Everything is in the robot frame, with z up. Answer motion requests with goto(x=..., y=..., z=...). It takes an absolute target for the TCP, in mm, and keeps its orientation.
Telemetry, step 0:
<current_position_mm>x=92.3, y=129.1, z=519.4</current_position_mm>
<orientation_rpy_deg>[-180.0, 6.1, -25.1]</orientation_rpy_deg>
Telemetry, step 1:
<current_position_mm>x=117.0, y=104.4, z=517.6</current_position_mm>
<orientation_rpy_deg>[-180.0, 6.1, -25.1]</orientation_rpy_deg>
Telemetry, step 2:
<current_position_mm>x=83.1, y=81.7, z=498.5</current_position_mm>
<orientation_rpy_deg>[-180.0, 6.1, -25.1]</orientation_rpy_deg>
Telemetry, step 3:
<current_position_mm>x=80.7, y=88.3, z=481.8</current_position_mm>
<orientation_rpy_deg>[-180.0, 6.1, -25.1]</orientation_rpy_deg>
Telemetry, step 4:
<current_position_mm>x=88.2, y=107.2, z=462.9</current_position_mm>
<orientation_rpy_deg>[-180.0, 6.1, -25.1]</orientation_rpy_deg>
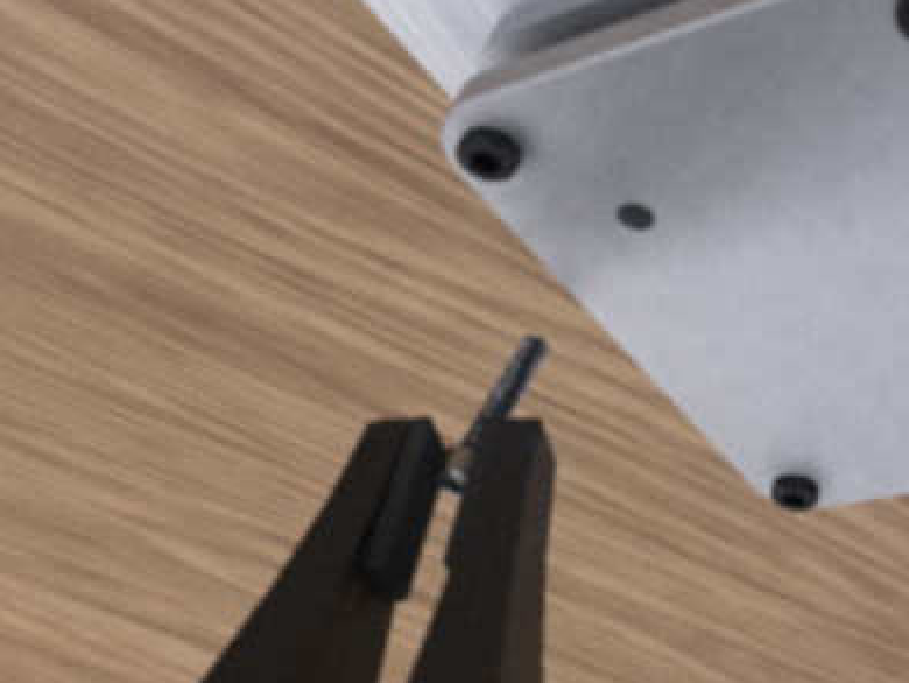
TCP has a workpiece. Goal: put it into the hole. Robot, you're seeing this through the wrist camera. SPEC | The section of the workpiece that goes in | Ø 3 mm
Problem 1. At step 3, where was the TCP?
x=80.7, y=88.3, z=481.8
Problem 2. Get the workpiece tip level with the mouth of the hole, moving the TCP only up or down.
goto(x=88.2, y=107.2, z=458.1)
